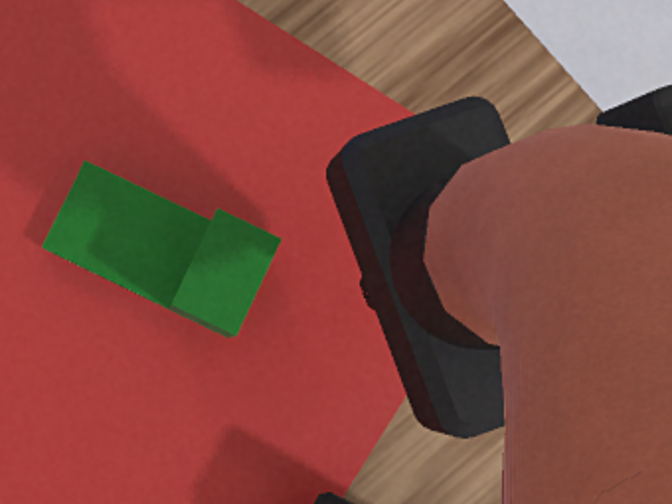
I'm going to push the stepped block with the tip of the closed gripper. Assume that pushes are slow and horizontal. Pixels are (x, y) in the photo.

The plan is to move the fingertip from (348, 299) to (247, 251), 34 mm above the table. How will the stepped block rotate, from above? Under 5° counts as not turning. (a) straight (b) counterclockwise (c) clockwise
b
